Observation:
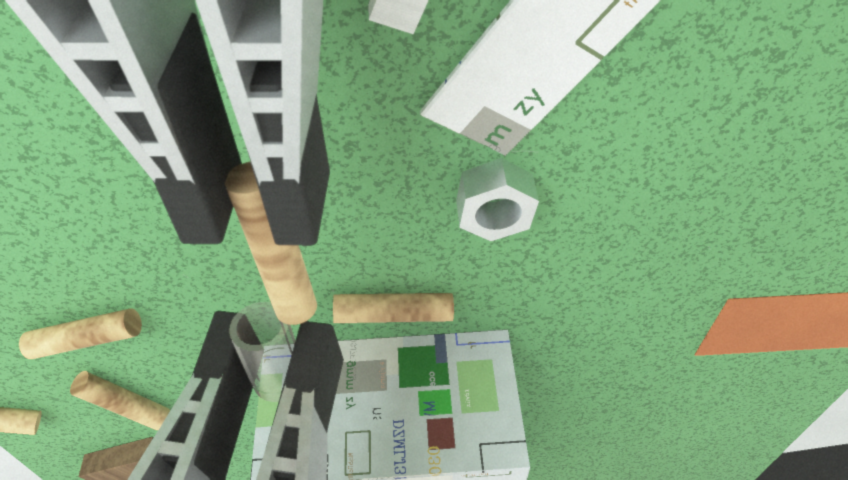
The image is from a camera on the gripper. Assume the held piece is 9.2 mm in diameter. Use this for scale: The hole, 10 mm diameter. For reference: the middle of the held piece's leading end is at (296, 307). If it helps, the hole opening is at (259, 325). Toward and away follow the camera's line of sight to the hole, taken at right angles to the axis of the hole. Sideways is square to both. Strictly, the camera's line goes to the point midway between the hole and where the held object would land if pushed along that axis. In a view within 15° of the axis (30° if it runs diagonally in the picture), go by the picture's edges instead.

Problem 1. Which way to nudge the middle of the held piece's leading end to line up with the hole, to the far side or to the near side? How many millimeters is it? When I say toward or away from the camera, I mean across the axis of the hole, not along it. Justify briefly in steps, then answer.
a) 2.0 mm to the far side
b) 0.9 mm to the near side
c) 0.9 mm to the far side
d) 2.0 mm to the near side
Tip at (296, 307), hole at (259, 325)
Gap along the axis ≈ 0.5 mm
Pushed straight in, it lands at (296, 309)
Its miss has a component of 3.1 px to the far side
Scale that way ≈ 3.62 px/mm
Offset = 3.1 / 3.62 = 0.9 mm
Answer: b
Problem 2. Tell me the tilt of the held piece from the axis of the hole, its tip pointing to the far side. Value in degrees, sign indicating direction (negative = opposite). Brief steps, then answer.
If it were straight, the held piece would be seen about 37° from end-on
It's seen about 42° from end-on
Its tail end leans 42 - 37 = 5° to the far side, so its tip points to the near side
Answer: -5
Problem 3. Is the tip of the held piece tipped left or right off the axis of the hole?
Right
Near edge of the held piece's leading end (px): (301, 322)
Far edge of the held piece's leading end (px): (291, 293)
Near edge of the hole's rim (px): (264, 343)
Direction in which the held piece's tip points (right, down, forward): [0.09, 0.70, 0.71]
